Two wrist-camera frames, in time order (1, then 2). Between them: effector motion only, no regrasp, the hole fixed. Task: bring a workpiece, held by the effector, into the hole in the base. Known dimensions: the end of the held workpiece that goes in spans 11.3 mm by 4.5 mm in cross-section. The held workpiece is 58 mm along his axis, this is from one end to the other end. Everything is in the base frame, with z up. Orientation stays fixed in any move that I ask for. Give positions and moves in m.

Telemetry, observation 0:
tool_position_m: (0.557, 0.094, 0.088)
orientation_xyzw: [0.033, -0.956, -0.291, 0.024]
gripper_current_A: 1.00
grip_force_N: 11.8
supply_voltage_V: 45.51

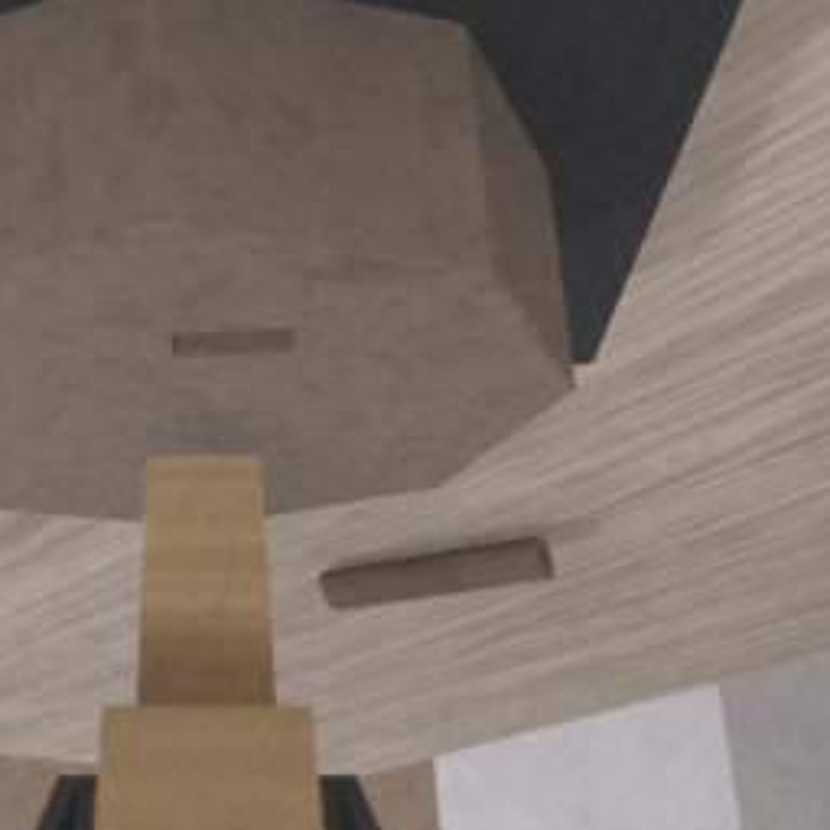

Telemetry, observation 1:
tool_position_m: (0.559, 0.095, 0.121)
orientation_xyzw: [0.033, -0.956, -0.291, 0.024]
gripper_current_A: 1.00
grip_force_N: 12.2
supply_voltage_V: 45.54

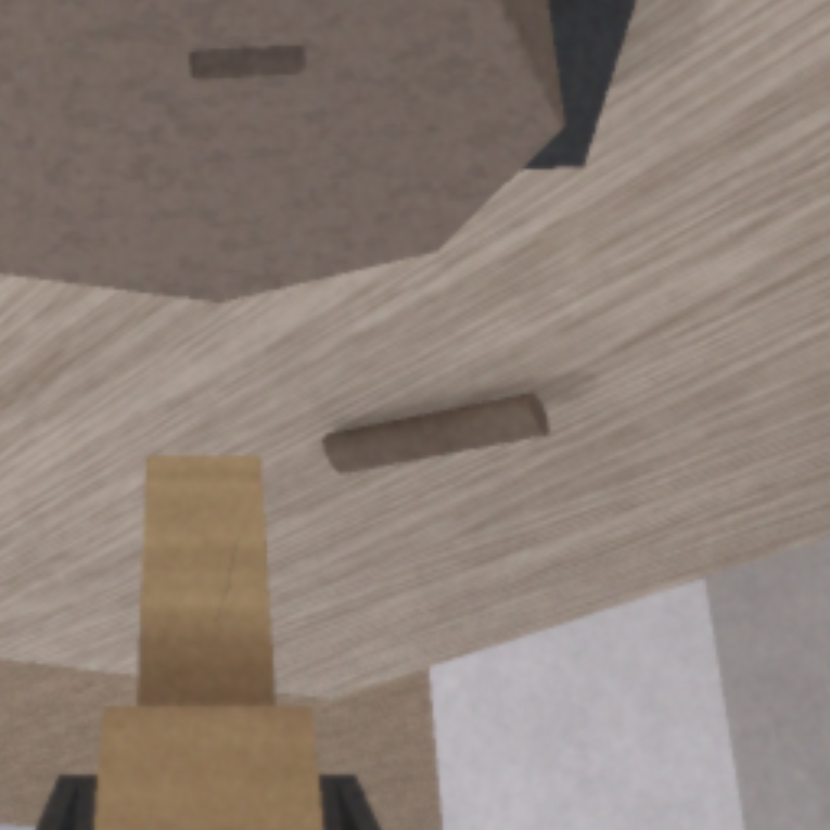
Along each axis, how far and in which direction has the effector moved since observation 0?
(0.002, 0.001, 0.033)
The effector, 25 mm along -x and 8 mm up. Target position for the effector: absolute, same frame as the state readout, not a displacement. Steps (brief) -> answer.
Now at (0.559, 0.095, 0.121)
Move by (-0.025, 0.000, 0.008)
x: 0.559 - 0.025 = 0.534
y: 0.095 + 0.000 = 0.095
z: 0.121 + 0.008 = 0.129
Answer: (0.534, 0.095, 0.129)
